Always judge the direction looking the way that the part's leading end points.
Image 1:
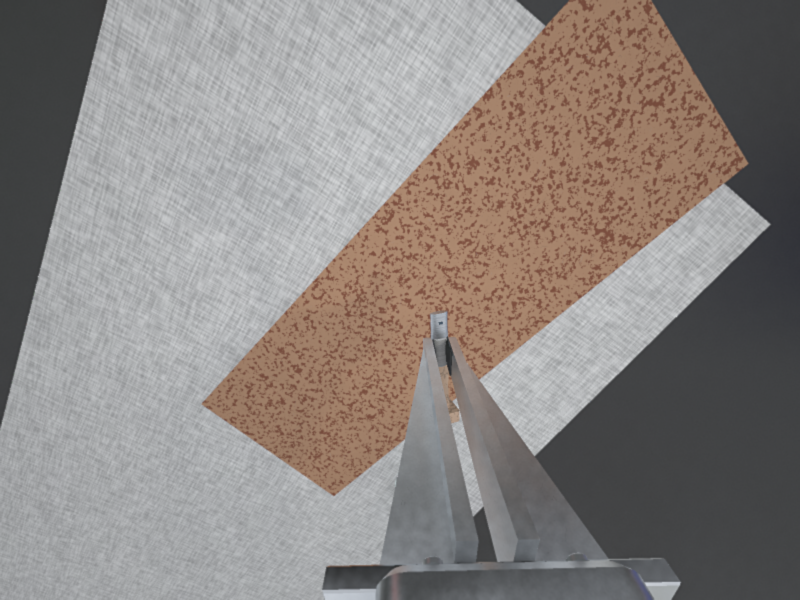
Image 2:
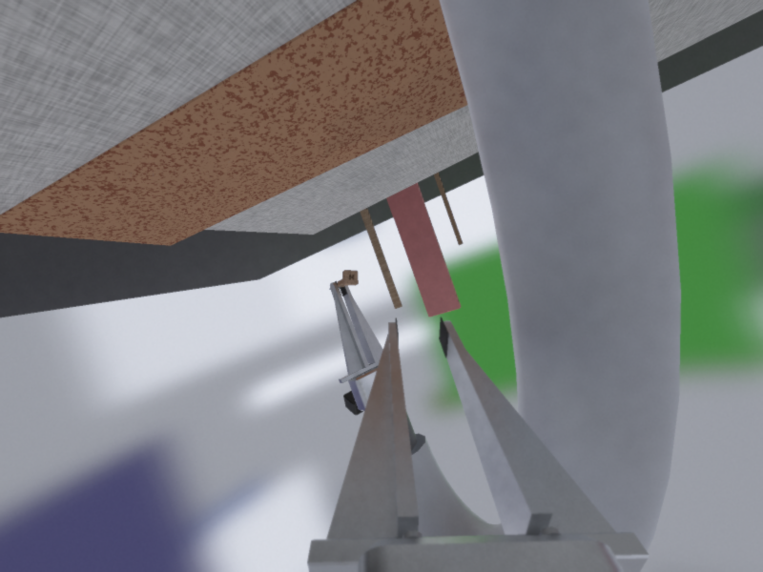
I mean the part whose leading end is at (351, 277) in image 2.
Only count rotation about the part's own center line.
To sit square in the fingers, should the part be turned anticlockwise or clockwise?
Clockwise
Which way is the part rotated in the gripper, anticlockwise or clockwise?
Anticlockwise
